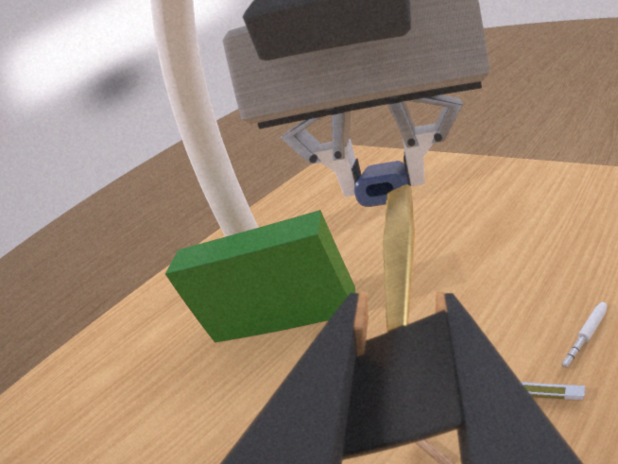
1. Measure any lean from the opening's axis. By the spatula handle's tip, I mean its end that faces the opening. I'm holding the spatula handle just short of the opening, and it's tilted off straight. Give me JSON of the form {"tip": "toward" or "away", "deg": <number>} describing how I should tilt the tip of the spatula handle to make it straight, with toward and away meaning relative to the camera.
{"tip": "away", "deg": 3}
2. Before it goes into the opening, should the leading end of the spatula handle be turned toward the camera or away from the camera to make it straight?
away
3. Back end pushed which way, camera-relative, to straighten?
Toward the camera.
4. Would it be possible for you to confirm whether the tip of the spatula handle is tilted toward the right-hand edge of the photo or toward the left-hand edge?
It is tilted toward the left-hand edge.
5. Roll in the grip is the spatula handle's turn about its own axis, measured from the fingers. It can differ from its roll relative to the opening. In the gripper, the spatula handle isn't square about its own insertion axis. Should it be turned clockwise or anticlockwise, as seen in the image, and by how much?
clockwise, 27°
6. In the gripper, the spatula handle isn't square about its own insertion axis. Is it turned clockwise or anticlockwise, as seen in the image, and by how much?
anticlockwise, 27°
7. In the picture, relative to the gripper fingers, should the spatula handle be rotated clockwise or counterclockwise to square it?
It should be rotated clockwise.
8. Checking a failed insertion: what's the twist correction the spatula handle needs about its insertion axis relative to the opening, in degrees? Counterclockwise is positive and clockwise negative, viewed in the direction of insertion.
-17°
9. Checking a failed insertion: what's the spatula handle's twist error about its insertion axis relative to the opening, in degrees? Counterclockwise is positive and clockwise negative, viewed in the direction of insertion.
17°
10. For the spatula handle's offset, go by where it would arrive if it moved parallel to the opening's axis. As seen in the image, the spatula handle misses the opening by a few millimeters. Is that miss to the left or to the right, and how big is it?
To the right, 10.7 mm
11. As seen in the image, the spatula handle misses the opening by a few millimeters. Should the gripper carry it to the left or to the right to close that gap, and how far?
To the left, 10.7 mm
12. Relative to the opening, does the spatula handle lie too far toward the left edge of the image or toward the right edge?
It lies too far toward the right edge.
